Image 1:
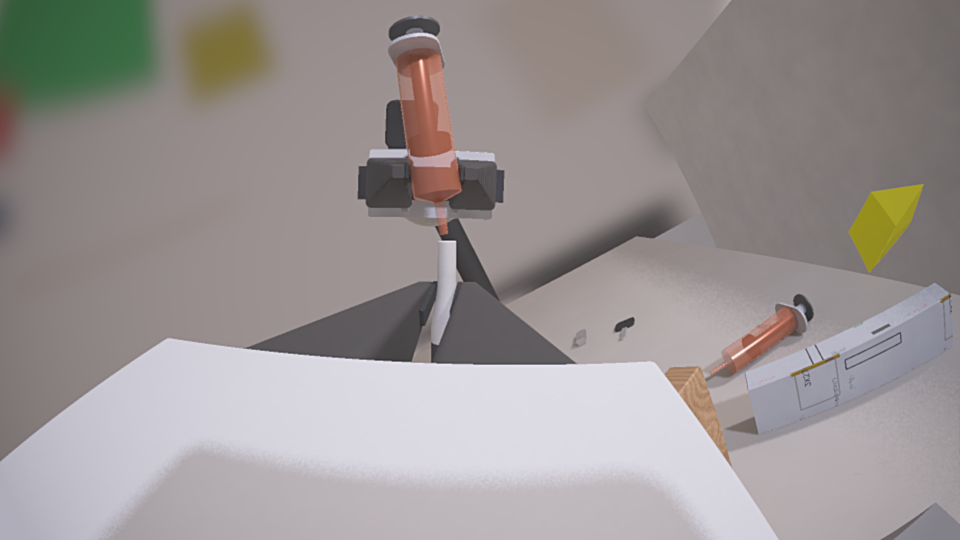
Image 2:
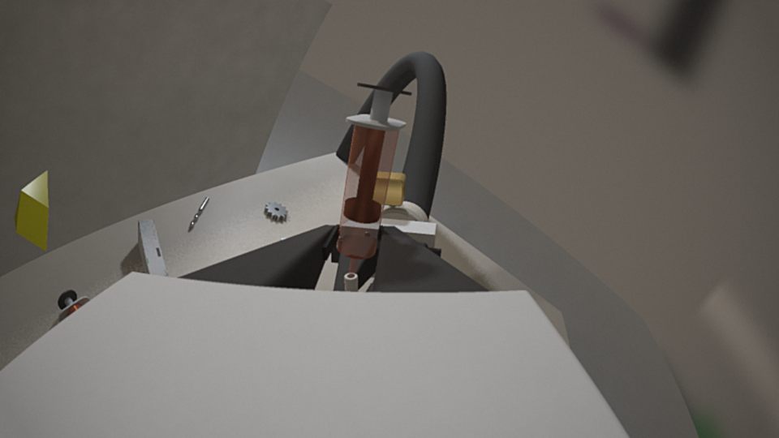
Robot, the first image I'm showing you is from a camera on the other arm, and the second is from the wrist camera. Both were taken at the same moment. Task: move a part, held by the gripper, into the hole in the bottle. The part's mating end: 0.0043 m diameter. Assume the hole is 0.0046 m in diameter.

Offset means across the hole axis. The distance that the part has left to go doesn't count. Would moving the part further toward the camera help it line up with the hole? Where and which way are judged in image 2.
No
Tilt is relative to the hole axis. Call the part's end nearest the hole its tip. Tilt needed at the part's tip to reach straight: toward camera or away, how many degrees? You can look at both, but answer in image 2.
Toward, 3.5°
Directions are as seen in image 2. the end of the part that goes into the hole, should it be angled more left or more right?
right
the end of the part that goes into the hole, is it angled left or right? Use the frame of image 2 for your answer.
left
